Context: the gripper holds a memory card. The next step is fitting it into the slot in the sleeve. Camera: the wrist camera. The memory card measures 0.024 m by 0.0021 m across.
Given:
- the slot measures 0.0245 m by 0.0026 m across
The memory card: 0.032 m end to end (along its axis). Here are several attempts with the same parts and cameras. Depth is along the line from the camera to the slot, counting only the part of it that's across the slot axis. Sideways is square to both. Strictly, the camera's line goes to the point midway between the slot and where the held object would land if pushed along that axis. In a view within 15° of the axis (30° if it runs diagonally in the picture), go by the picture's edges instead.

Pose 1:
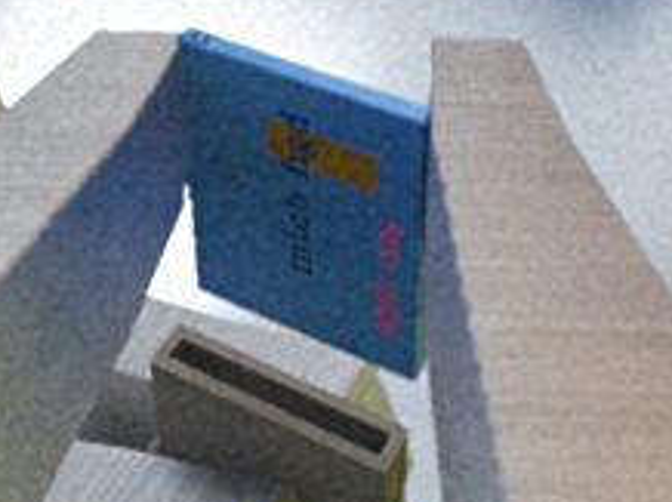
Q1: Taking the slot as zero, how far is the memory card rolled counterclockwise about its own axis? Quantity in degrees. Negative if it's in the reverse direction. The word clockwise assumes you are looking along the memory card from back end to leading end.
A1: 0

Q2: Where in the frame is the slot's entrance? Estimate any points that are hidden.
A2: [276, 394]

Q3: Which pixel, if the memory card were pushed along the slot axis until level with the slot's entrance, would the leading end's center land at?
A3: [308, 392]

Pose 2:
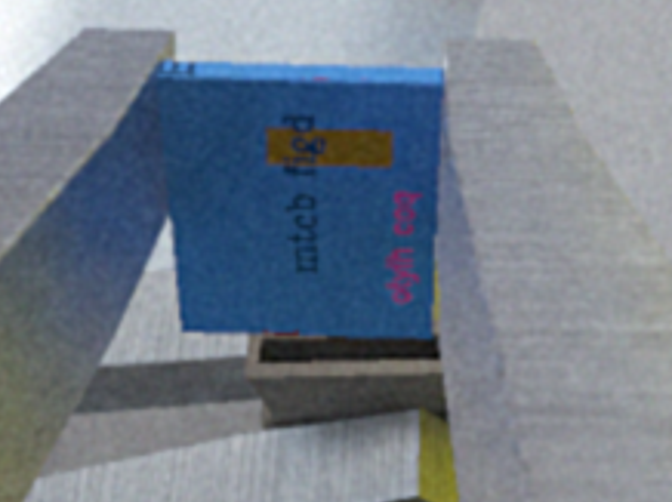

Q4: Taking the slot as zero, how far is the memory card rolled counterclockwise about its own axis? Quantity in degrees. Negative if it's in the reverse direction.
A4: 1

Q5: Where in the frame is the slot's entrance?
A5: [375, 348]

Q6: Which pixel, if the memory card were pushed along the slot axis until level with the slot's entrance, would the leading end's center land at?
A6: [327, 365]

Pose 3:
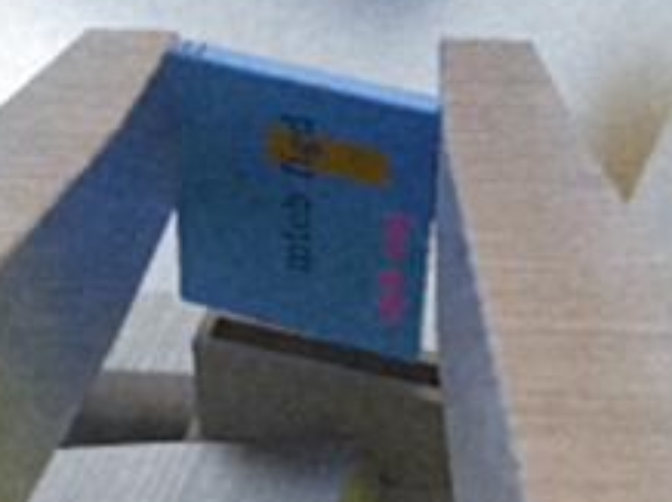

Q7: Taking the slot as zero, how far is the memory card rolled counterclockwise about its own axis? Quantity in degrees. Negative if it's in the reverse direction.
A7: -1

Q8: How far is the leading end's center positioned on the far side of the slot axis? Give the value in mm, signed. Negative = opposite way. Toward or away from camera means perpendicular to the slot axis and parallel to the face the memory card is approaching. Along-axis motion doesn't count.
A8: 1

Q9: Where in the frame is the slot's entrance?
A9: [330, 352]

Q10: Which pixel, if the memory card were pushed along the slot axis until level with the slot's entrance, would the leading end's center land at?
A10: [300, 345]

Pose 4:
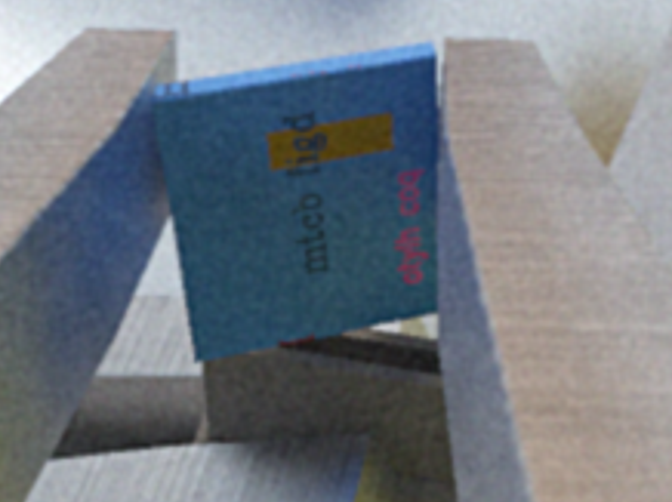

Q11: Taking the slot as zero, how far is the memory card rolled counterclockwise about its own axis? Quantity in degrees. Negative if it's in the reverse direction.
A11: 23

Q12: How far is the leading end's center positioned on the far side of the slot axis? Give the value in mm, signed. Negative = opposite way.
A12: 1

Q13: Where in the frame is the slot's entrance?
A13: [341, 346]

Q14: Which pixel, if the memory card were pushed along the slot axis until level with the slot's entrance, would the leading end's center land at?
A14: [321, 342]
